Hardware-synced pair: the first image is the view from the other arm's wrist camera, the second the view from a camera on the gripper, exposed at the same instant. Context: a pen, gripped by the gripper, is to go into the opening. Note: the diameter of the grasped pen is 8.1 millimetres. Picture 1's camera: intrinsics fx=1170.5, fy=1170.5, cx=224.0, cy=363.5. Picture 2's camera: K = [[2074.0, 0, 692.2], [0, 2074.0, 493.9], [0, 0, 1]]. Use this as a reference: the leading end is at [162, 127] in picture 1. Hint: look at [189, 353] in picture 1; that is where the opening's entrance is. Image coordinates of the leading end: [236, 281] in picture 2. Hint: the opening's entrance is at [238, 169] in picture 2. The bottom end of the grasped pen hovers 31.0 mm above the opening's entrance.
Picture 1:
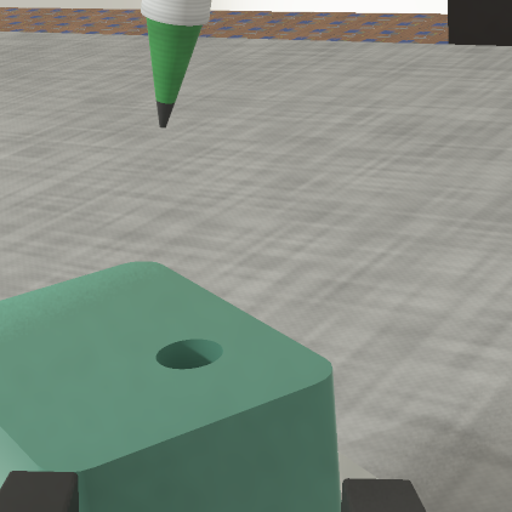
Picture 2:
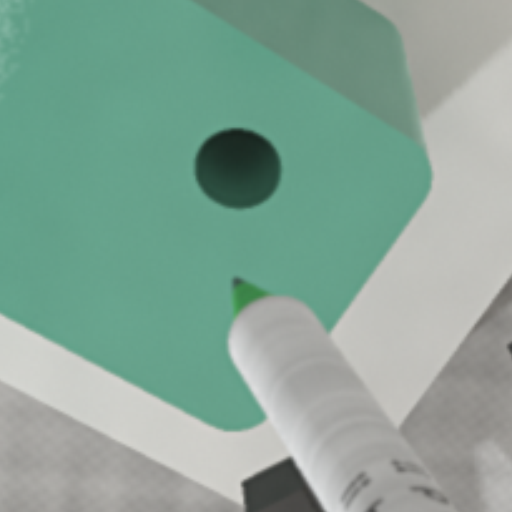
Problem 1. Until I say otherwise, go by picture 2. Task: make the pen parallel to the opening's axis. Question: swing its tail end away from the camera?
Yes

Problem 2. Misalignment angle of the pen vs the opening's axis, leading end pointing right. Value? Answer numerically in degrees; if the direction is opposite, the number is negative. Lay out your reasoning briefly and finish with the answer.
Leading end at [236, 281]
30 mm back along its center line: [325, 414]
If it were straight, that would be at [236, 430]
The difference has a component of 89.3 px right
At about 12.45 px/mm, that's 89.3 / 12.45 = 7.2 mm
Its tail end leans asin(7.2 / 30) = 14° that way, so its leading end points left
Answer: -14

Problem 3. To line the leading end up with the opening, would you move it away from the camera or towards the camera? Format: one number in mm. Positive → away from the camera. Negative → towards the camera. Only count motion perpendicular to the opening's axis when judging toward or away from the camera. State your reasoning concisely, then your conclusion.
Picture 2: leading end at [236, 281], opening at [238, 169]
Picture 1: leading end at [162, 127], opening at [189, 353]
Let g be the gap along the axis, d the offset away from picture 2's camera, and s the offset to the right in picture 2
s ≈ -0.3 mm
In picture 2 it looks 10.4 mm out along the axis: 0.36 g + 0.93 d = 10.4
In picture 1 it looks 28.3 mm out along the axis: 0.9 g - 0.37 d - 0.23 s = 28.3
Solving: g = 31.0 mm, d = -0.8 mm
Answer: 0.8

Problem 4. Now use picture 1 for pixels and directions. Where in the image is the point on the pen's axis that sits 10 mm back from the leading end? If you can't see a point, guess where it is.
[171, 47]

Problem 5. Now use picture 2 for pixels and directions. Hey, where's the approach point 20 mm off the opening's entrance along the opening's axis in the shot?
[238, 242]

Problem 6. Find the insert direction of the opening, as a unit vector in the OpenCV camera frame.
[-0.19, -0.49, 0.85]

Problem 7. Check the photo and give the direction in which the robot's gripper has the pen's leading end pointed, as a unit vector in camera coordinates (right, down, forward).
[-0.42, -0.45, 0.79]

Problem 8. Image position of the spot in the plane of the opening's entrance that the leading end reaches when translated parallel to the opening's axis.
[235, 162]

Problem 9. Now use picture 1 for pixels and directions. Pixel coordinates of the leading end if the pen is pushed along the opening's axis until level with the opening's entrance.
[190, 351]

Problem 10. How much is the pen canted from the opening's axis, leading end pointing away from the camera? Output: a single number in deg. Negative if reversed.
6

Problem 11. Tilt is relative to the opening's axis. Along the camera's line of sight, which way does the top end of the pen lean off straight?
Toward the camera
